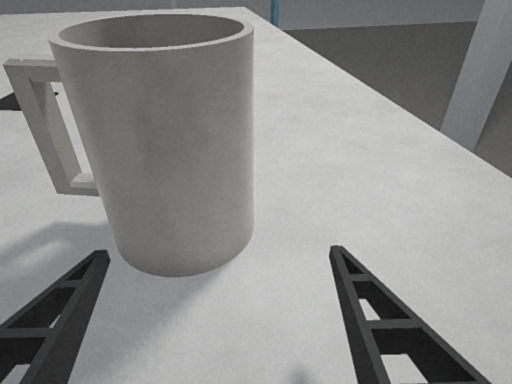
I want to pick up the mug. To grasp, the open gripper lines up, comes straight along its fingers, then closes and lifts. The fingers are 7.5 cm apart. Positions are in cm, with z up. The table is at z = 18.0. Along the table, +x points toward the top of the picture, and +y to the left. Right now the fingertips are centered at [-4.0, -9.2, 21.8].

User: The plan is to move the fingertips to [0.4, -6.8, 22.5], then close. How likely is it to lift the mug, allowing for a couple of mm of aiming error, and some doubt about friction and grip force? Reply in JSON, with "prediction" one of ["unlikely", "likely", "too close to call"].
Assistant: {"prediction": "likely"}

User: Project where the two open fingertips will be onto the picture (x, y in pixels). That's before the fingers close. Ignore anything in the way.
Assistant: [84, 169] and [257, 167]

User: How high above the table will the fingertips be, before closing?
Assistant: 4.5 cm

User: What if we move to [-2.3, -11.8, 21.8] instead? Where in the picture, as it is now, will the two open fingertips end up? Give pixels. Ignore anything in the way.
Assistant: [192, 222] and [388, 218]

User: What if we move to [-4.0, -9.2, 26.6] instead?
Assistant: [61, 122] and [353, 119]

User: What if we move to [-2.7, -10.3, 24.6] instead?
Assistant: [134, 164] and [365, 161]

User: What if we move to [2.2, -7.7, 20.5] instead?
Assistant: [128, 183] and [274, 181]

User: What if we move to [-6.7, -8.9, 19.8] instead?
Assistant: [83, 364] and [325, 358]
